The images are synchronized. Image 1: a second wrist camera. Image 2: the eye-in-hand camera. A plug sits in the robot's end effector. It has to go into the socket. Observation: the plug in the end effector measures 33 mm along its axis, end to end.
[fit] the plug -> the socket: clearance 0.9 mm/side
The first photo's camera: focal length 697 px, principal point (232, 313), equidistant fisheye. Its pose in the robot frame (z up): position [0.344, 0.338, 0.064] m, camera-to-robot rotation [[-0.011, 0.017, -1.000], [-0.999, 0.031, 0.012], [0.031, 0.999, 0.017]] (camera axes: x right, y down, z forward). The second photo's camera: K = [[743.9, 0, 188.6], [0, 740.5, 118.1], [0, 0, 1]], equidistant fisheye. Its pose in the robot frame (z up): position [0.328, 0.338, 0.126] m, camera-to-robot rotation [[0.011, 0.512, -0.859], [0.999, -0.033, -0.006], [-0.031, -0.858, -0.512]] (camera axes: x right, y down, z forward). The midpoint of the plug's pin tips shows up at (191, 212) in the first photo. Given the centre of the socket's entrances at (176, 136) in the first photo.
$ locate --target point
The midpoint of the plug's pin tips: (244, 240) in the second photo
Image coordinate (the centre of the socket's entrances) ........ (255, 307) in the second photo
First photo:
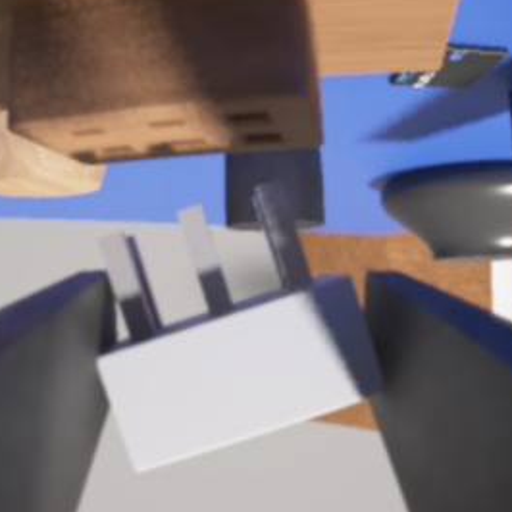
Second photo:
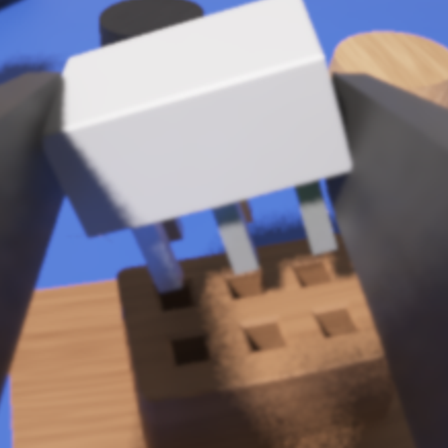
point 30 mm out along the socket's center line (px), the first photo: (181, 337)
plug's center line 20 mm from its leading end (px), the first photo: (231, 336)
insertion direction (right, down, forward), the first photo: [-0.03, -1.00, -0.02]
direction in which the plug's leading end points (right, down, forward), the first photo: [-0.31, -0.95, -0.06]
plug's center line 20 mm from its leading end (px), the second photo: (206, 135)
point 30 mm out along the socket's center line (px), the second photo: (259, 155)
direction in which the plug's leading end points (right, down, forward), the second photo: [0.31, 0.84, 0.45]
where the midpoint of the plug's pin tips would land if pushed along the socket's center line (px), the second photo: (243, 290)
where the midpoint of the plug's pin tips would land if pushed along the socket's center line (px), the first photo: (189, 142)
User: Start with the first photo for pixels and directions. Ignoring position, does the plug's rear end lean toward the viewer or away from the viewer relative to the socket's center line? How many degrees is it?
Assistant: 1.8° away
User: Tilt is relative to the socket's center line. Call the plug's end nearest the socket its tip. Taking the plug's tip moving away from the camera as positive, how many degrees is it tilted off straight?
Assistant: -1.8°
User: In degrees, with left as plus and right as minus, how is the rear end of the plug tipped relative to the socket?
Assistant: -16.3°
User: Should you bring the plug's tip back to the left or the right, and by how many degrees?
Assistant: The right, 16.3°
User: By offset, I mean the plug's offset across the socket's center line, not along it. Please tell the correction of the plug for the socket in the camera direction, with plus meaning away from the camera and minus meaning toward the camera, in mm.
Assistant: -4.1 mm
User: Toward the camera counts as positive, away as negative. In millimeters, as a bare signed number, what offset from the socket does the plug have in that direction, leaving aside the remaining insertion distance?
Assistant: -4.1
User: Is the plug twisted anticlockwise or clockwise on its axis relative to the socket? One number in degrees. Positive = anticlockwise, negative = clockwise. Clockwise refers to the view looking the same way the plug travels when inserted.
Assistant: -11.5
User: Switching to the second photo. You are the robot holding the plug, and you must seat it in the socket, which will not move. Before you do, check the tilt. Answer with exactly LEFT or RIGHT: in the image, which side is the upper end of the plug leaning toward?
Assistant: LEFT
